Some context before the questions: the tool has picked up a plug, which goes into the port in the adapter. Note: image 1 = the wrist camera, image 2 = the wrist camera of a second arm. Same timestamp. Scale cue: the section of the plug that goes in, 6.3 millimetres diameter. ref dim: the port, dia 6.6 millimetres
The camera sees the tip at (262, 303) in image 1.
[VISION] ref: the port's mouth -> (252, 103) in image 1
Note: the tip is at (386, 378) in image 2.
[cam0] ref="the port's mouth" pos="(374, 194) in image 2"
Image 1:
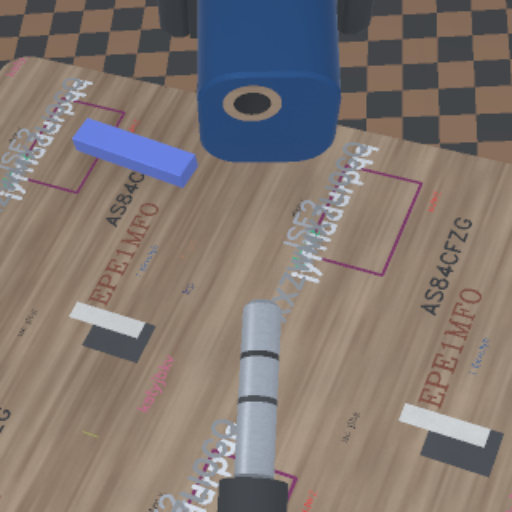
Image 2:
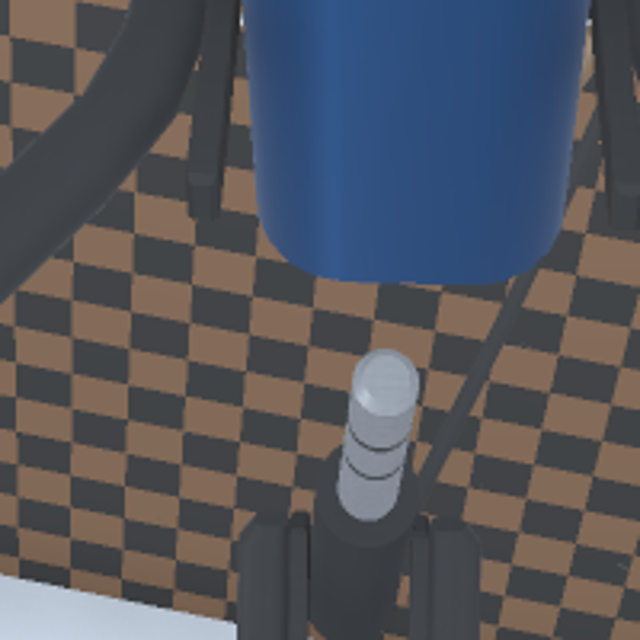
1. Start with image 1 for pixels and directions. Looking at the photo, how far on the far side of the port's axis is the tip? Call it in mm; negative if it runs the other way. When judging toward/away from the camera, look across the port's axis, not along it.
2.6
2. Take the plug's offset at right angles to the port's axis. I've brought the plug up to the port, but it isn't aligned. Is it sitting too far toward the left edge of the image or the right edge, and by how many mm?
The right edge, 1.1 mm
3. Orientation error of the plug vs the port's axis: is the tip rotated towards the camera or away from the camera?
Towards
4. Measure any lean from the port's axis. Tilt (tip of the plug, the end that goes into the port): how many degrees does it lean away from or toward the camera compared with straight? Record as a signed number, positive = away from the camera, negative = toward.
-4°
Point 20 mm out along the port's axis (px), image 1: (254, 205)
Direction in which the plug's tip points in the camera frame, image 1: [0.06, -0.97, 0.24]
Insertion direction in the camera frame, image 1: [-0.01, -0.95, 0.31]
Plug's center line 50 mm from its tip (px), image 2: (356, 555)
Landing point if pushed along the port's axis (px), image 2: (389, 166)
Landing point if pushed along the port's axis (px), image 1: (258, 112)
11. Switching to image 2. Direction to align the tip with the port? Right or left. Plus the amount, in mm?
Left, 1.2 mm
